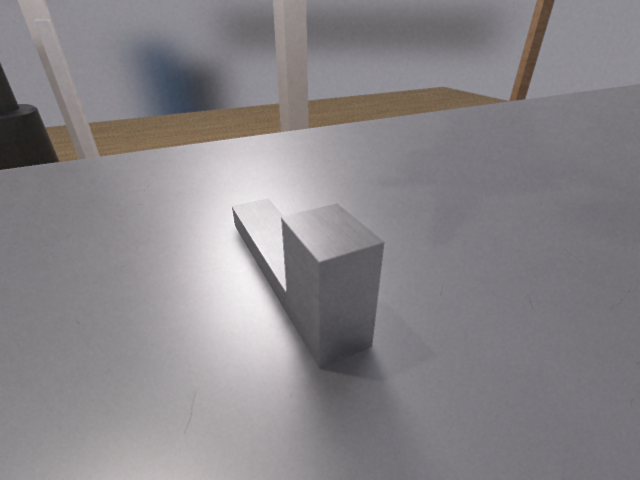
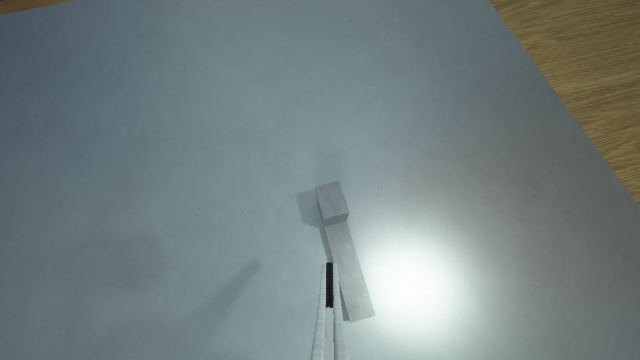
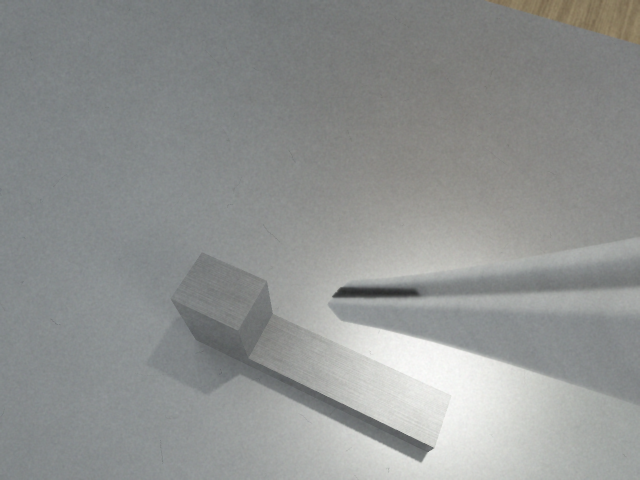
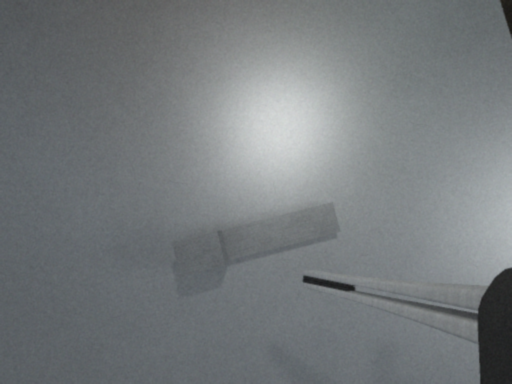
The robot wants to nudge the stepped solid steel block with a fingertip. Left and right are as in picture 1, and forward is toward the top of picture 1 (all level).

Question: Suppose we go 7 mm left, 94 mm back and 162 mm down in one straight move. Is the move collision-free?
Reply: No.
